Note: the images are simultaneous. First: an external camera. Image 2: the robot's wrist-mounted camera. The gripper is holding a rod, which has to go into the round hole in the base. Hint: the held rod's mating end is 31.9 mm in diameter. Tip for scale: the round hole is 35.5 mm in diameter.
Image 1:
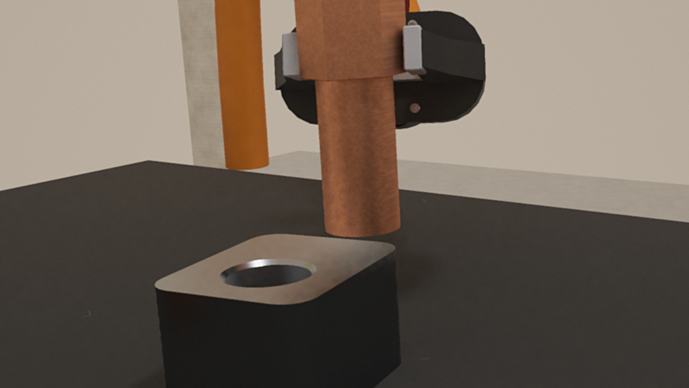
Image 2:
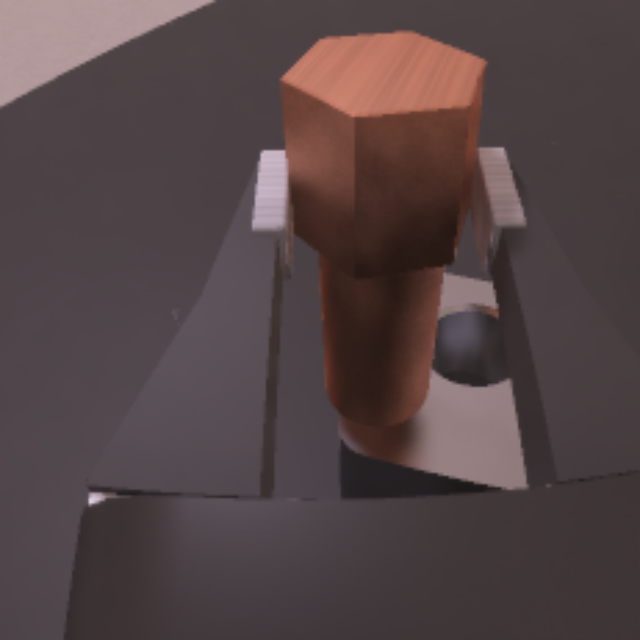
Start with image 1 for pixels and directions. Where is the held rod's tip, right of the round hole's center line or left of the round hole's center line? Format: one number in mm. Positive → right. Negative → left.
40.5
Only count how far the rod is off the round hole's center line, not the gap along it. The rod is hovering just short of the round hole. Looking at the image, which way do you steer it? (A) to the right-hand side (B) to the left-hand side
B
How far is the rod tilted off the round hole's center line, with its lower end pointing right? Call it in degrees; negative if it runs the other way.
0
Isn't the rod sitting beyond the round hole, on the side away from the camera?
Yes
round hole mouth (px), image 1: [267, 272]
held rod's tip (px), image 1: [362, 227]
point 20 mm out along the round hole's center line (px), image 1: [264, 224]
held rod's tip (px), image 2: [377, 384]
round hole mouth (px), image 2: [473, 342]
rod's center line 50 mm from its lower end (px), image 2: [381, 264]
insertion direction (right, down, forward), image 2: [0.01, 0.82, 0.58]
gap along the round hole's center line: 11.7 mm
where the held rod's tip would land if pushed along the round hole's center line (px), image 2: [376, 405]
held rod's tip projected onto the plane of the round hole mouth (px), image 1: [364, 253]
